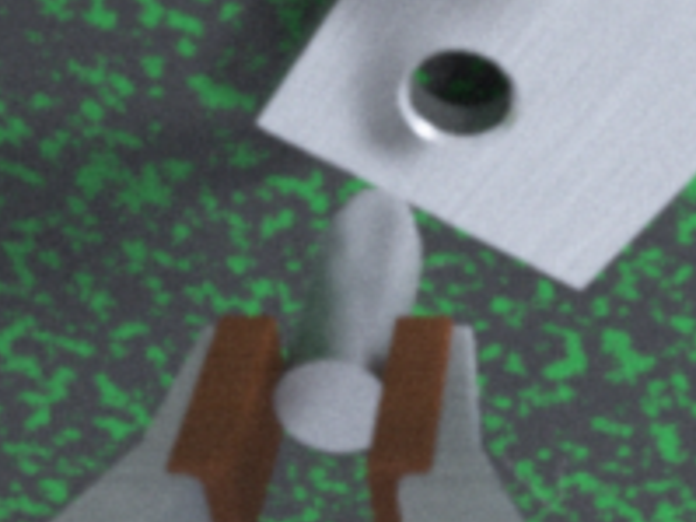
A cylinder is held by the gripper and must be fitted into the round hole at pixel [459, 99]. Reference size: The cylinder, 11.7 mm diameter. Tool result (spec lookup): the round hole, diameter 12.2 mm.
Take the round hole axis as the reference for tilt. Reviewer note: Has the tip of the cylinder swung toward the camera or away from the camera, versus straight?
The tip has swung 9.5° away from the camera.

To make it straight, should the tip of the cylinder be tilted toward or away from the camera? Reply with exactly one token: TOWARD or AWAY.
TOWARD

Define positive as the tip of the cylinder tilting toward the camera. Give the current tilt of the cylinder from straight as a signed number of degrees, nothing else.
-9.5

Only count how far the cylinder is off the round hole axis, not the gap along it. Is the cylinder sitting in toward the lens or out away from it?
out

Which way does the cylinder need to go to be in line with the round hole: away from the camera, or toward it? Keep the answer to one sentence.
It needs to go toward the camera.

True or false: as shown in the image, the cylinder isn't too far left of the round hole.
False

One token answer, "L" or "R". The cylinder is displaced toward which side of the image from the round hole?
L

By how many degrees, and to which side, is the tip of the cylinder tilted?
1.7° to the right

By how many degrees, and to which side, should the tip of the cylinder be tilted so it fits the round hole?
1.7° to the left
